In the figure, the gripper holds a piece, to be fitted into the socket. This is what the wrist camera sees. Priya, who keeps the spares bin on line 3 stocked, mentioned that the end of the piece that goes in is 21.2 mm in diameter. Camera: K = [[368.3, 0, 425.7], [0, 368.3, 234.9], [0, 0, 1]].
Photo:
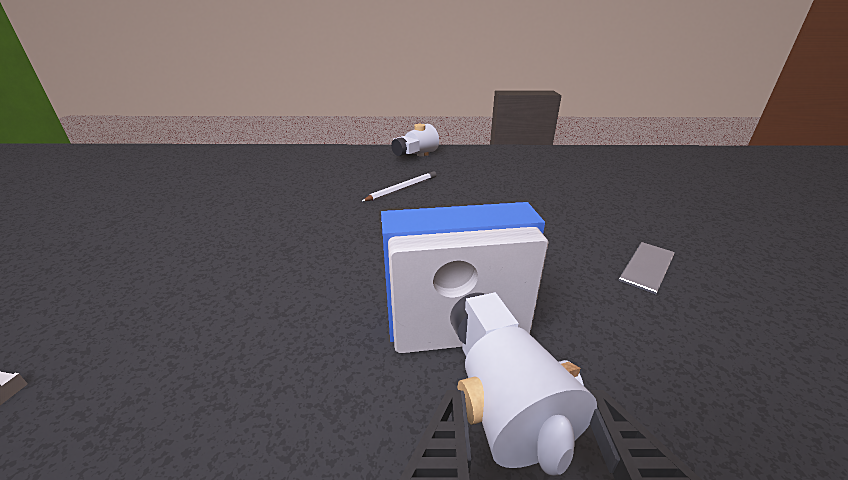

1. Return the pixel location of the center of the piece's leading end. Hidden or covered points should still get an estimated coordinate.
x=471, y=311

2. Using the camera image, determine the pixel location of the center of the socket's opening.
x=455, y=279

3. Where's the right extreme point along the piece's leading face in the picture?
x=492, y=301

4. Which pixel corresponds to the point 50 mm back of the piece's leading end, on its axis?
x=534, y=411

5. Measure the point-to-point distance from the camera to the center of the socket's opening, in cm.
17.7 cm

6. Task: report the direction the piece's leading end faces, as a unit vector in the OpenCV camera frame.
[-0.30, -0.49, 0.82]

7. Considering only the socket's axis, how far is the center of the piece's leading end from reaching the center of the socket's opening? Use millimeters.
19 mm

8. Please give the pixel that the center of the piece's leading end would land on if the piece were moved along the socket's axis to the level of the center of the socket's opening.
x=462, y=283

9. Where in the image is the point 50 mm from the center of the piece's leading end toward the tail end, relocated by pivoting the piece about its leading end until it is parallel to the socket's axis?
x=509, y=417

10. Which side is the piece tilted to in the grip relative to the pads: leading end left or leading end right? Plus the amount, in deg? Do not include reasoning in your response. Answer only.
Left, 18 degrees

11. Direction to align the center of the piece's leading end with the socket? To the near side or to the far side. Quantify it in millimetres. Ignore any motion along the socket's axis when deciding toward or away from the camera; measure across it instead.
Near side, 4 mm

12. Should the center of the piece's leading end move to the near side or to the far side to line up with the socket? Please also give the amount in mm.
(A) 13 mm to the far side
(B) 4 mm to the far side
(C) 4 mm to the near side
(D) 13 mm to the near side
C
